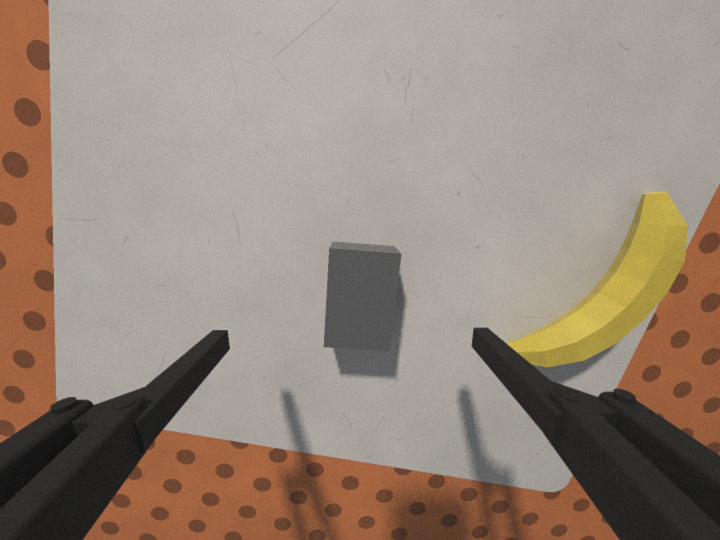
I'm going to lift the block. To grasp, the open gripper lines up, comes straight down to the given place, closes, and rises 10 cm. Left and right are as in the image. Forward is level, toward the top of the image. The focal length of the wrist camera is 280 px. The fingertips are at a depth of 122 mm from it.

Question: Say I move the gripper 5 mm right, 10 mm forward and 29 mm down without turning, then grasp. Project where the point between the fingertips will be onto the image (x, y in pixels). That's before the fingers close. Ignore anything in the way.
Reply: (362, 295)

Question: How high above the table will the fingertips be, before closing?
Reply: 18 mm

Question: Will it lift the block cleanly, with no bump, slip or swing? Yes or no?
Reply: Yes

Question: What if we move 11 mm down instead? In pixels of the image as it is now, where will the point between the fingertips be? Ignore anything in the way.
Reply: (352, 328)
